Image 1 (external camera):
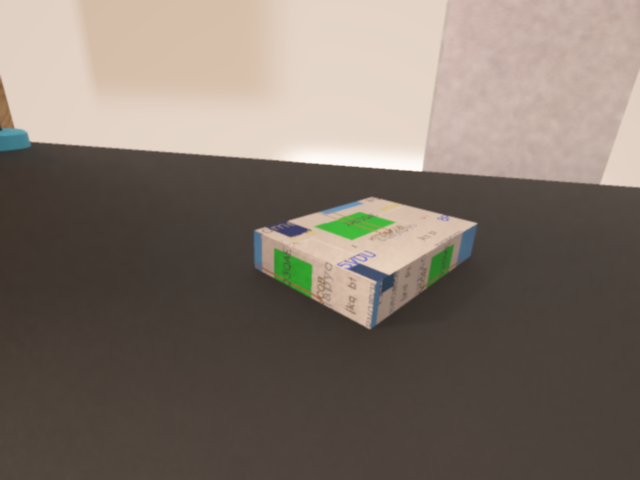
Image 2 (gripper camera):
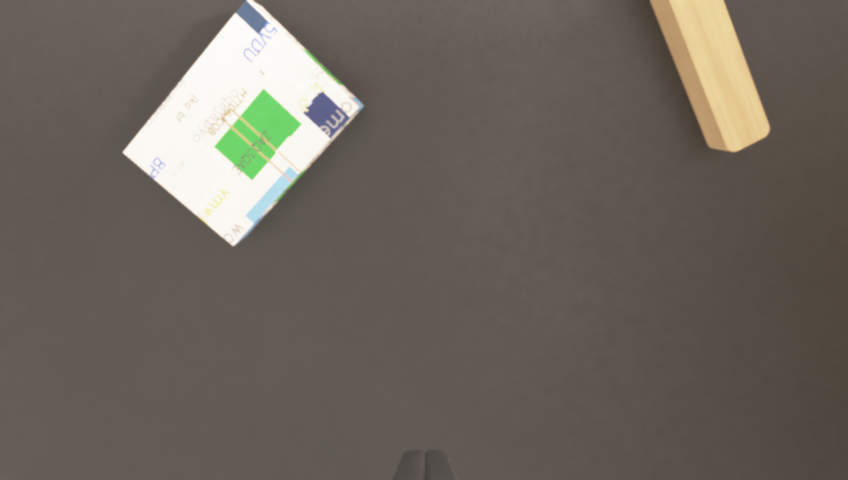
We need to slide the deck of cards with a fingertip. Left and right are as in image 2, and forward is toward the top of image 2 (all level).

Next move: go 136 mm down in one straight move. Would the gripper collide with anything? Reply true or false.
false
